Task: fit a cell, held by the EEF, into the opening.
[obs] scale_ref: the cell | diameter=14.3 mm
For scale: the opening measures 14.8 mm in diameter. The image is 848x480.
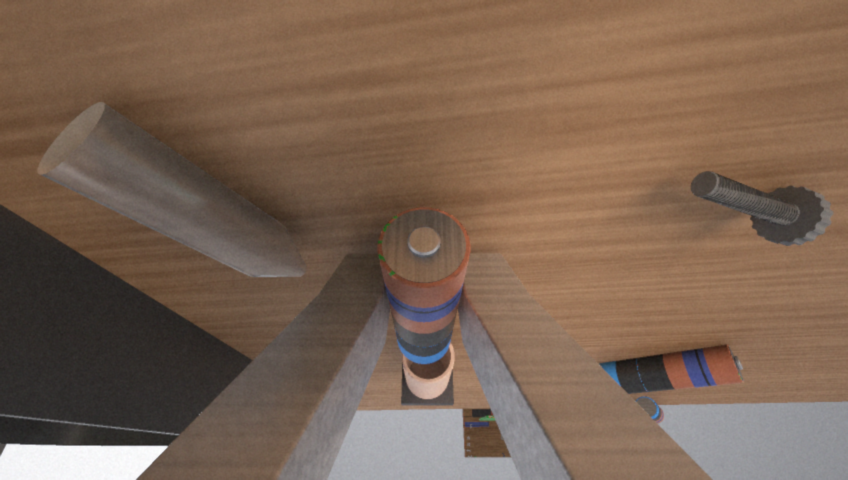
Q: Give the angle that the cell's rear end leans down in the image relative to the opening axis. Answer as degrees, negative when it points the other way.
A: 0

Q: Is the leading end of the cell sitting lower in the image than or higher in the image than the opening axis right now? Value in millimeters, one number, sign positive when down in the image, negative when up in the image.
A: 0.8

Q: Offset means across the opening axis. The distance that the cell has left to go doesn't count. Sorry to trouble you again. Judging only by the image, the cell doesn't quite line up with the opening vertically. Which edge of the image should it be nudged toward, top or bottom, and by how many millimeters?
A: Top, 0.8 mm

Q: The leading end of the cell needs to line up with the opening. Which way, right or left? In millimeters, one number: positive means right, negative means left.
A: 1.4
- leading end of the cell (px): [424, 336]
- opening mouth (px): [428, 355]
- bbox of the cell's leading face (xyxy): [397, 311, 450, 364]
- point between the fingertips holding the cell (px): [424, 275]
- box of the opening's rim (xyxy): [405, 333, 450, 379]
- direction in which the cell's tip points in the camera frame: [0.00, 0.51, 0.86]

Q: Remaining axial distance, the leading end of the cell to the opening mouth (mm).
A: Hard to tell from nearly end-on: about 18 to 32 mm. A look from the side would help.
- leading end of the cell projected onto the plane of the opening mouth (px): [424, 357]
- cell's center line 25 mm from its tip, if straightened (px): [424, 303]
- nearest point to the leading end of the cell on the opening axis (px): [429, 333]
